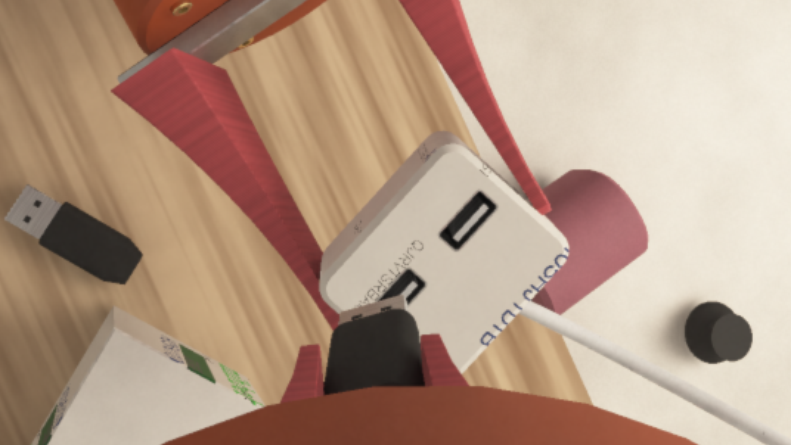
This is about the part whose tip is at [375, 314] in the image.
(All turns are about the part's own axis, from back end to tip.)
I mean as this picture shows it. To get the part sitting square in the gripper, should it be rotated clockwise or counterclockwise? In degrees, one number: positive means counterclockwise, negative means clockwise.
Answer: -12
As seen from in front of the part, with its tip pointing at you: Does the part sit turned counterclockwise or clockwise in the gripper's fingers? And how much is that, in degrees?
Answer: Clockwise, 12°
